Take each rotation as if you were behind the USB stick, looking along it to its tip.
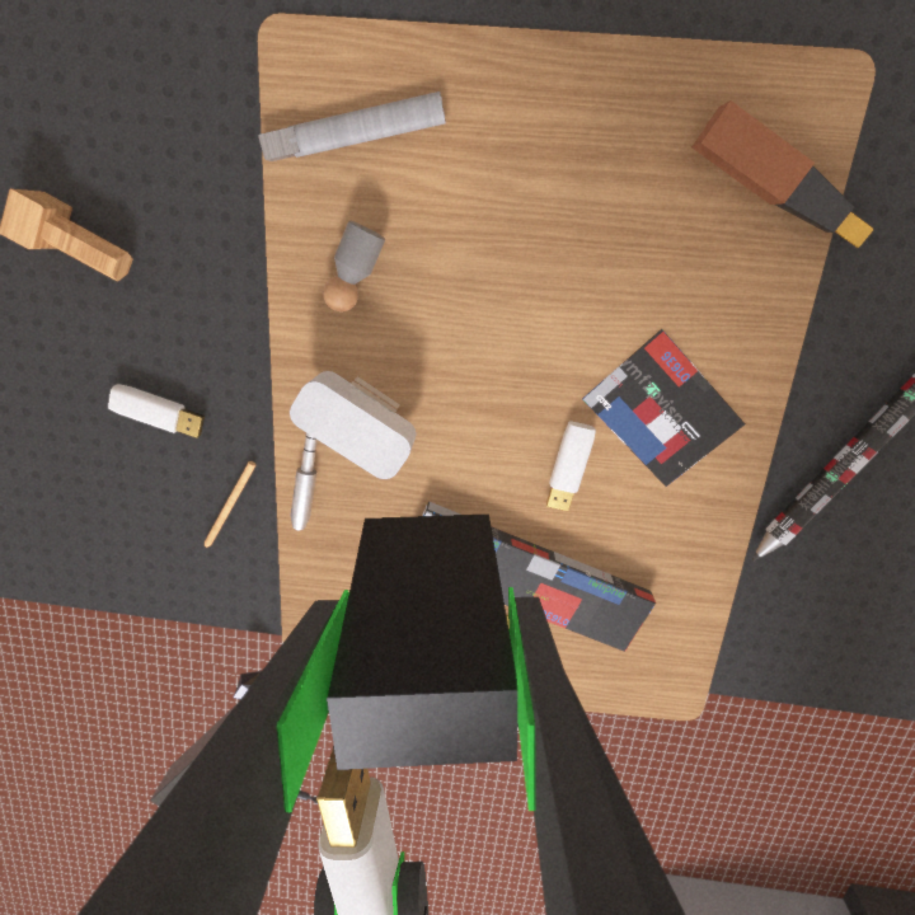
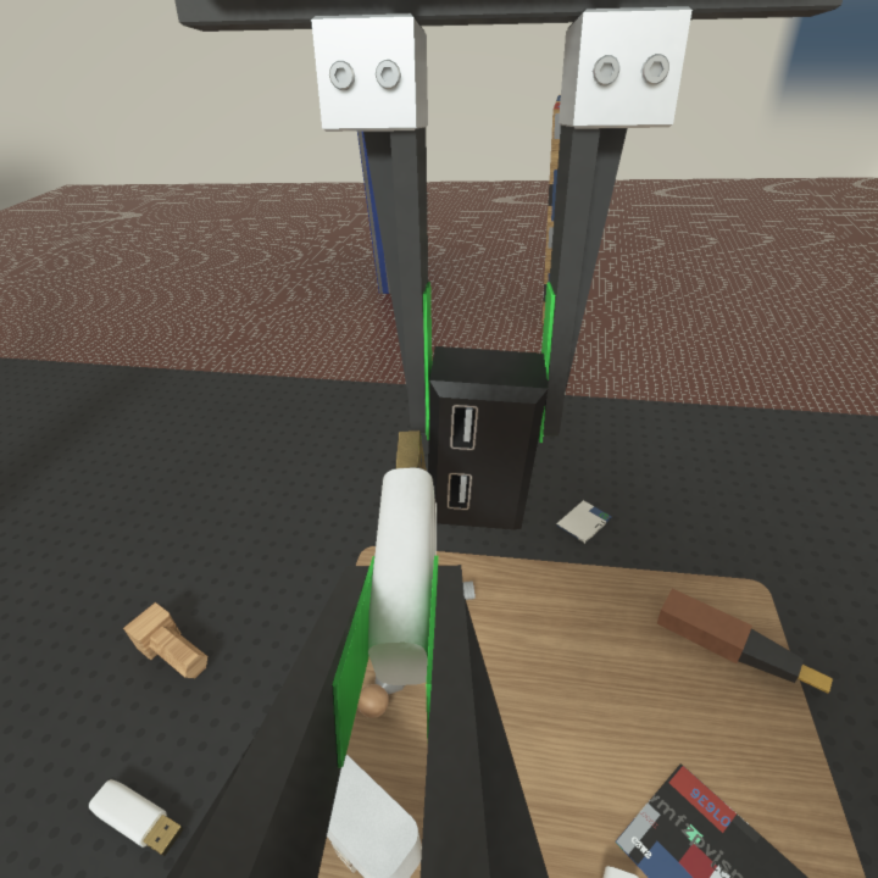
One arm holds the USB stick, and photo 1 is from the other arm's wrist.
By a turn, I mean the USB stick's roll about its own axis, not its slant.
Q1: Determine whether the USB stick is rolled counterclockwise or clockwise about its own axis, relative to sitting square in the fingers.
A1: Counterclockwise
